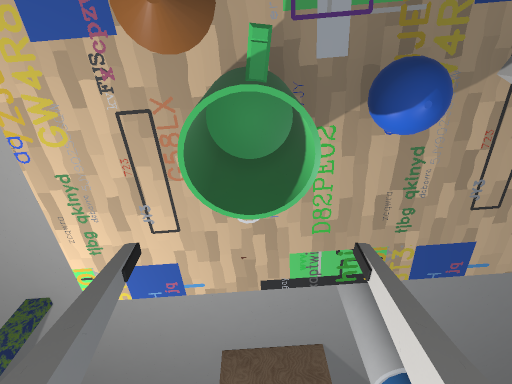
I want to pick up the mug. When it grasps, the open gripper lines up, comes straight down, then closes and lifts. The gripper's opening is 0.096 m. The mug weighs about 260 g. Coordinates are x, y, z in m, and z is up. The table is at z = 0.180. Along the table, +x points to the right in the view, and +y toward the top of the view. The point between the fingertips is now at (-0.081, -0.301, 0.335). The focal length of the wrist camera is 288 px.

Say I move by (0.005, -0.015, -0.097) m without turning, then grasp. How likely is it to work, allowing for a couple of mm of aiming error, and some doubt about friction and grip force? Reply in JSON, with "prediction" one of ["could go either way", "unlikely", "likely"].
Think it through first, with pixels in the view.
Open fingertips: (192, 181) and (317, 182)
Their height above the table: 0.058 m
Way in: clear.
The fingers overlap it by 0.043 m from their tips.
They meet a corner or a slope.
That's too steep for friction to hold.
Answer: {"prediction": "unlikely"}
